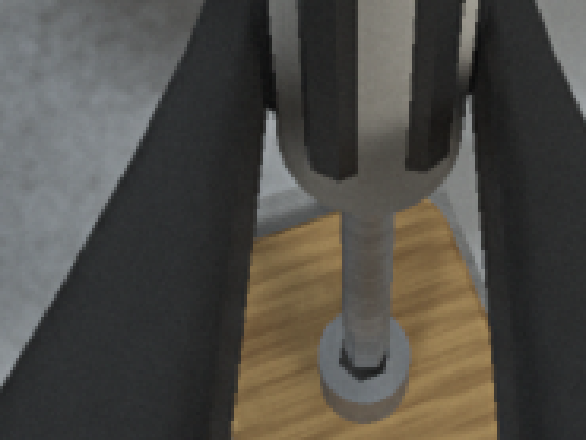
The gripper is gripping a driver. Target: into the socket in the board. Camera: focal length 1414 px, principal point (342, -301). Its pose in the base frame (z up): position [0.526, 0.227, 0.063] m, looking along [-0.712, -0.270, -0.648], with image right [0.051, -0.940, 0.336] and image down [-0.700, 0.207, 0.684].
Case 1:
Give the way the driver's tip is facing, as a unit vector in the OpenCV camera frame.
[0.01, 0.69, 0.73]
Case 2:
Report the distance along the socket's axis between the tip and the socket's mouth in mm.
0 mm
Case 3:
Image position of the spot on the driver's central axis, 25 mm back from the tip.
(367, 253)
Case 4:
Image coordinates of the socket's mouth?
(364, 354)
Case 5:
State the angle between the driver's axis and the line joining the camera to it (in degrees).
19
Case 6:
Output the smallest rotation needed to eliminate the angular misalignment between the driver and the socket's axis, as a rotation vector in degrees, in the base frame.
[0, 0, 0]
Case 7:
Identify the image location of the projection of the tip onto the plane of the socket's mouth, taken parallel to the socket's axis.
(366, 348)
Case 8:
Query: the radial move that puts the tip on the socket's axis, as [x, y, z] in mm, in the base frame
[0.0, 0.4, 0.5]
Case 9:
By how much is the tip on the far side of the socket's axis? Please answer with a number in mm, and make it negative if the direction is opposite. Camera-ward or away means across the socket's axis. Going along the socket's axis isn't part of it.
1
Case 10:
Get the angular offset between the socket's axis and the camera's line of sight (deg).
18
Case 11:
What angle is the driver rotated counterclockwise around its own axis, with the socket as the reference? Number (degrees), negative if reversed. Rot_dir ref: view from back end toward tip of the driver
-21
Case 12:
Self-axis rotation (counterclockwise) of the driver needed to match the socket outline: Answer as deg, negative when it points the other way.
21
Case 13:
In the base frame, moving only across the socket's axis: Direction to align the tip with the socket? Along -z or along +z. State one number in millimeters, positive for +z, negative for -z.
0
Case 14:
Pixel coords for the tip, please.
(366, 347)
